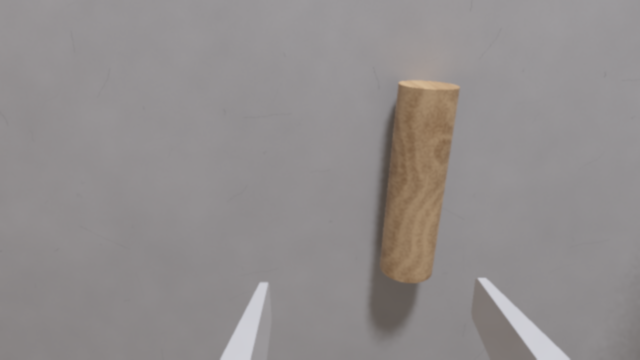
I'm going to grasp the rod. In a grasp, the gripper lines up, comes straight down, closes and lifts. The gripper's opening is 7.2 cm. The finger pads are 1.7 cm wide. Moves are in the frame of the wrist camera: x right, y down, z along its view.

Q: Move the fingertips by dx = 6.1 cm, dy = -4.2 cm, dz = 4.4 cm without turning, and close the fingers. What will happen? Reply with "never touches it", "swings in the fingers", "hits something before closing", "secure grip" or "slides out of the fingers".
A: hits something before closing

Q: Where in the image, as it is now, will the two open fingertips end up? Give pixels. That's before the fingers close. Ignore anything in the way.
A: (413, 182) and (571, 178)

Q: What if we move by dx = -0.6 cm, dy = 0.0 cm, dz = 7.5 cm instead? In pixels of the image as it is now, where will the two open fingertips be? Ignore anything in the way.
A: (275, 260) and (411, 257)

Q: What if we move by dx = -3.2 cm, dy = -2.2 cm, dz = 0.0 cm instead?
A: (179, 237) and (382, 233)
